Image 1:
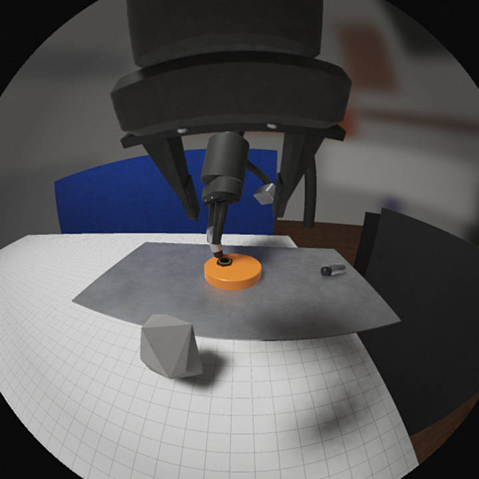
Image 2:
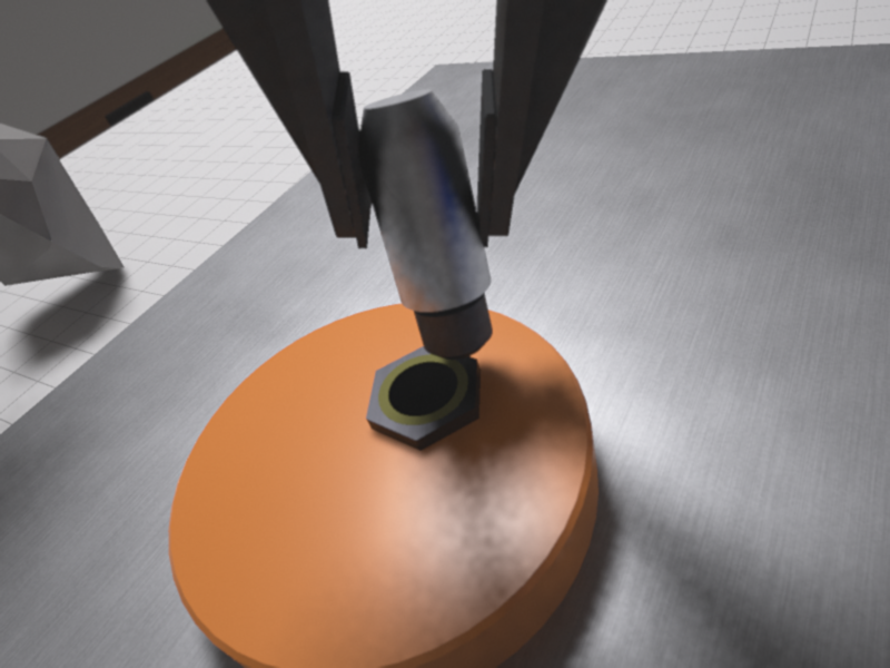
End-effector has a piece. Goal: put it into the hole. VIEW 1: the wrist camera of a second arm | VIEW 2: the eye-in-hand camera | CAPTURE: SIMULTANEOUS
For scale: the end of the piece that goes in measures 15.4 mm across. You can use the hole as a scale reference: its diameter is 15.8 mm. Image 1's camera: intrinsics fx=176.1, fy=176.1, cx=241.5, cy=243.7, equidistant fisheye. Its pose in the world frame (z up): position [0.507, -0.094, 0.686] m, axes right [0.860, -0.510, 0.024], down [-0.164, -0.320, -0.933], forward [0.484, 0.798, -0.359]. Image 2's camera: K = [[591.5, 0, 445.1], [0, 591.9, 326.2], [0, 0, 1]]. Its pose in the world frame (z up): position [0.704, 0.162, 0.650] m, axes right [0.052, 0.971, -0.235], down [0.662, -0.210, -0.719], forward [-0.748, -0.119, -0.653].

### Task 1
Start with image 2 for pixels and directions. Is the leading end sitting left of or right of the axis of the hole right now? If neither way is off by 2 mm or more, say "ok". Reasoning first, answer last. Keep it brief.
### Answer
Leading end at [460, 346], hole at [422, 387]
Gap along the axis ≈ 5.1 mm
Pushed straight in, it lands at [465, 362]
Its miss has a component of 48.7 px right
Scale that way ≈ 4.53 px/mm
Offset = 48.7 / 4.53 = 10.8 mm
Answer: Right

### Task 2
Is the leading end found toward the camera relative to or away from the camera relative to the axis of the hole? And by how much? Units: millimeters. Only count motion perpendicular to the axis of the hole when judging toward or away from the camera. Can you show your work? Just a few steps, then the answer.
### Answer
Image 2: leading end at [460, 346], hole at [422, 387]
Image 1: leading end at [219, 256], hole at [224, 261]
Let g be the gap along the axis, d the offset away from image 2's camera, and s the offset to the right in image 2
s ≈ 10.7 mm
In image 2 it looks 5.3 mm out along the axis: 0.7 g + 0.71 d - 0.04 s = 5.3
In image 1 it looks 7.7 mm out along the axis: 0.89 g - 0.26 d + 0.36 s = 7.7
Solving: g = 5.2 mm, d = 3.0 mm
Answer: 3.0 mm away

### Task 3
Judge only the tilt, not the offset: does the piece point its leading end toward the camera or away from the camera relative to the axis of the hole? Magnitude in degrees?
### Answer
13° toward

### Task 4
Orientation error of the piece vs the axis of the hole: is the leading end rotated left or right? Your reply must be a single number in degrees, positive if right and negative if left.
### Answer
-4

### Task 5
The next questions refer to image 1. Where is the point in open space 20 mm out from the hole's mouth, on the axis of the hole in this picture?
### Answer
[224, 249]

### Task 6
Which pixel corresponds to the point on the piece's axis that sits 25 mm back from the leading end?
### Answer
[215, 243]

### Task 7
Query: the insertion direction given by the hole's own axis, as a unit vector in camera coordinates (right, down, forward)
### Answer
[-0.02, 0.93, 0.36]

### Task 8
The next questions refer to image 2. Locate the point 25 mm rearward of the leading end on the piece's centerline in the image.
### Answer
[433, 239]

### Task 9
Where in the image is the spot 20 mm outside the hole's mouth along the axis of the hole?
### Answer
[396, 321]

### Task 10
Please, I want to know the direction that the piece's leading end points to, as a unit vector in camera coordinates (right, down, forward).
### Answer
[0.23, 0.86, 0.46]

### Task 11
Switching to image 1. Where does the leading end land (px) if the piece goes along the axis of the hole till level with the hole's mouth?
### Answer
[219, 259]
